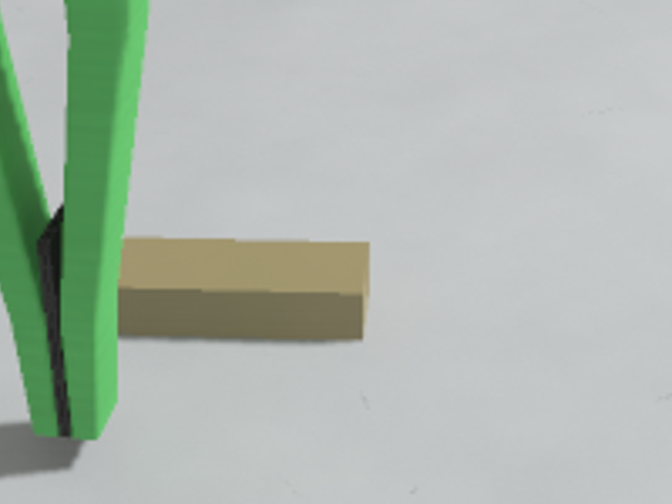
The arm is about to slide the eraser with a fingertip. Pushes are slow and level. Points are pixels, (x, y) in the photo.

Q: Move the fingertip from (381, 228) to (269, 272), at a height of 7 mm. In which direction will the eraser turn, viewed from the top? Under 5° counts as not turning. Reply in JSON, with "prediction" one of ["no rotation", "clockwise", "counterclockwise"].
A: {"prediction": "clockwise"}
